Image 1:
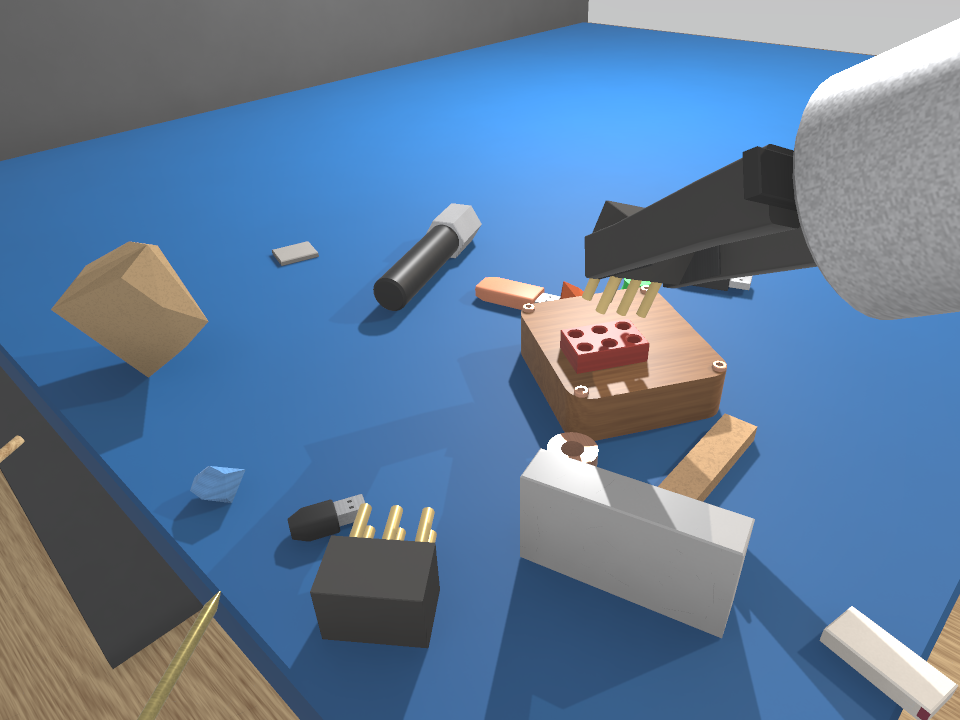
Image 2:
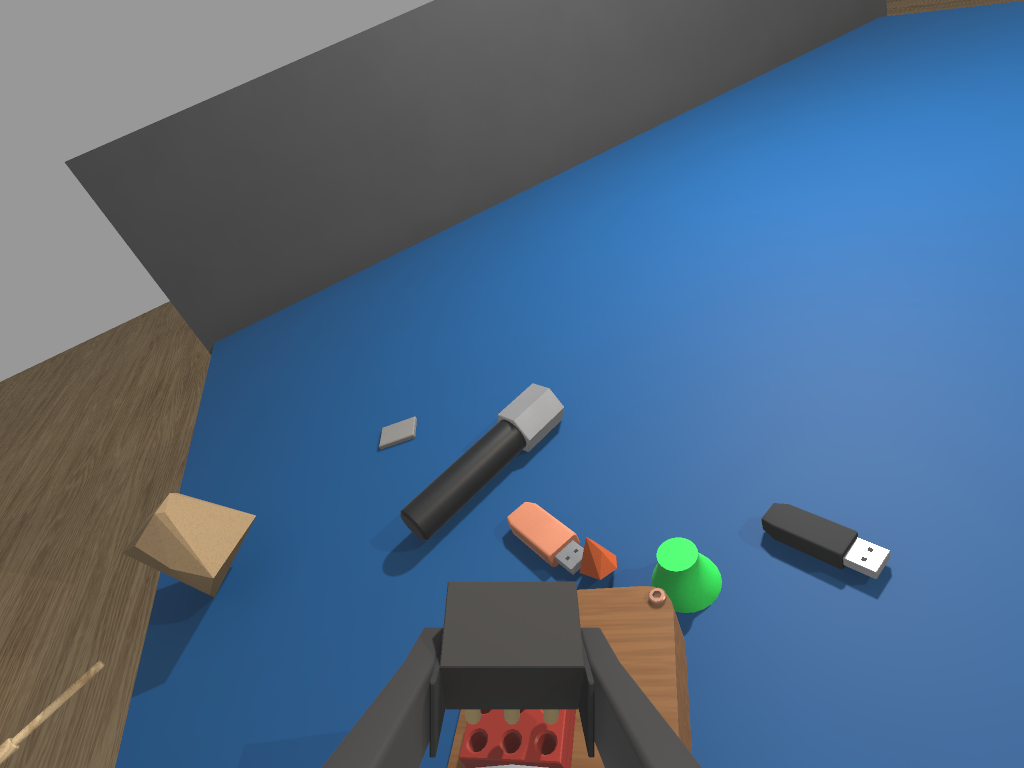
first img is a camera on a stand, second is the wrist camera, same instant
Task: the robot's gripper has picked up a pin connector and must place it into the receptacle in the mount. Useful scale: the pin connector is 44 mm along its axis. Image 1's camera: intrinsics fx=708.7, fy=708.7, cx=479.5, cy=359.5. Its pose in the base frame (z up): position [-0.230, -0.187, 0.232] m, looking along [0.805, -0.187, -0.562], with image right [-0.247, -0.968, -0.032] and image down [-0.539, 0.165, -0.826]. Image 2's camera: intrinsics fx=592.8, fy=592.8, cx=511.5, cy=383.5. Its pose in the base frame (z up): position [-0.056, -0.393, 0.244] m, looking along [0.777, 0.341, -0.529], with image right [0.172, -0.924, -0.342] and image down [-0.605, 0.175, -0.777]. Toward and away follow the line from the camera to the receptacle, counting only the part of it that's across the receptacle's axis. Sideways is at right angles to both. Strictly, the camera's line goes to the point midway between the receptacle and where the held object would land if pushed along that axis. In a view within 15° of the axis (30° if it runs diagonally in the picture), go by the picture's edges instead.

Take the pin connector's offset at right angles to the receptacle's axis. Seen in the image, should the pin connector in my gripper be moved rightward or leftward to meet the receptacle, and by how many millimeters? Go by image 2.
Leftward, 4.1 mm
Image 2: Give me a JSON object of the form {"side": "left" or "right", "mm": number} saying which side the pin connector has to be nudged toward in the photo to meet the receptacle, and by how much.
{"side": "left", "mm": 4.1}
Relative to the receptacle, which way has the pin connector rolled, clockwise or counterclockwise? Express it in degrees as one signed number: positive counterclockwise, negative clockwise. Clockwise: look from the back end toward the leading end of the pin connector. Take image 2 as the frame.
9.9
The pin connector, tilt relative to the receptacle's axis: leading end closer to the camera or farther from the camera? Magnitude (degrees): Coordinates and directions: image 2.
Farther, 14.8°
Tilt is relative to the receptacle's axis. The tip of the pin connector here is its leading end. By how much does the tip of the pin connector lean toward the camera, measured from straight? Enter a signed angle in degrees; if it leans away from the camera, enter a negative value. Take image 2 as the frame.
-14.8°
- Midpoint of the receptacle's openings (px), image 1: (604,336)
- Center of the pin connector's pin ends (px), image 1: (613,306)
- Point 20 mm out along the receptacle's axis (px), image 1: (607,298)
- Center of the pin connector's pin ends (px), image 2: (512,696)
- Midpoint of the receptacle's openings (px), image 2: (513,722)
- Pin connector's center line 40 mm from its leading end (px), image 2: (512,629)
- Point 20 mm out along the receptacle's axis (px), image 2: (492,692)
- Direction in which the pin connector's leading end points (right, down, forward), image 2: [0.00, 0.79, 0.62]
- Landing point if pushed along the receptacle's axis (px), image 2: (526,717)
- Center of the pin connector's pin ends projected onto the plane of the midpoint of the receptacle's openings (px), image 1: (611,332)
